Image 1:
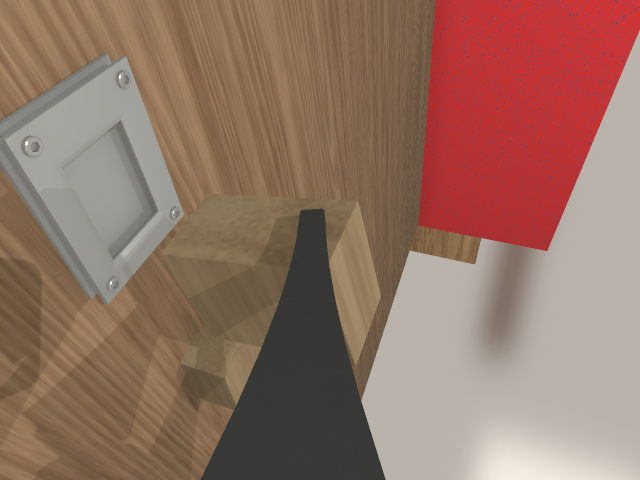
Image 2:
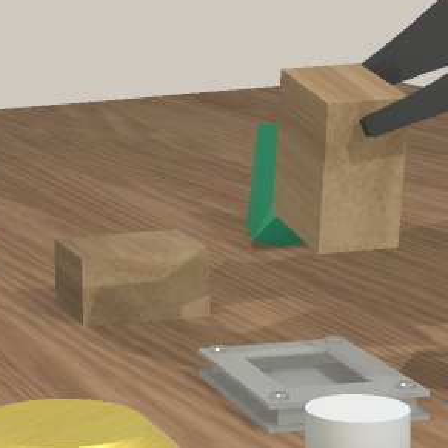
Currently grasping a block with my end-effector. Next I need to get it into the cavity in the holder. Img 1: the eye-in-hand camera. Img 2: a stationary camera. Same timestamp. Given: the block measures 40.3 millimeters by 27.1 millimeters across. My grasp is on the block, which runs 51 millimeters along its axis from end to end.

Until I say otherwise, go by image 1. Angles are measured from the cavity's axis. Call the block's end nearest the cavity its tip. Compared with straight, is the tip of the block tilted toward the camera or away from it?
The tip is tilted 8° away from the camera.
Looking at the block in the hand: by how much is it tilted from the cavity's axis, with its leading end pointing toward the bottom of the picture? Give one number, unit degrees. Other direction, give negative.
6
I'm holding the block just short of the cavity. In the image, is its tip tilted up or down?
Down
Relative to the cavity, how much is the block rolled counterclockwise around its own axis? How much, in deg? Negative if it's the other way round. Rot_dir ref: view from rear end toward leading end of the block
1
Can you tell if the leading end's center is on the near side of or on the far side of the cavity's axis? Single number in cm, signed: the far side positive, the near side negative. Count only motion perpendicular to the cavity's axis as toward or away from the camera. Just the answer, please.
-0.03
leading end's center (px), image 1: (211, 267)
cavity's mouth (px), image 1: (119, 193)
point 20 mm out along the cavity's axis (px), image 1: (165, 203)
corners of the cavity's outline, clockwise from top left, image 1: (64, 168), (123, 120), (160, 211), (115, 261)
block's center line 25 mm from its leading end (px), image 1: (277, 276)
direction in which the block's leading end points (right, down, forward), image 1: [-0.90, -0.08, 0.42]
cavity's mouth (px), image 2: (305, 366)
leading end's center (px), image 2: (333, 229)
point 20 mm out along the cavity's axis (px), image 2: (305, 308)
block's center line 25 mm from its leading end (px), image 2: (338, 158)
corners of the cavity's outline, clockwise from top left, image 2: (242, 354), (324, 348), (373, 379), (285, 386)
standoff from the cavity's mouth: 4.34 cm
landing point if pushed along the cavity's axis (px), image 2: (333, 355)
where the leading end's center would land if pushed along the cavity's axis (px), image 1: (106, 240)
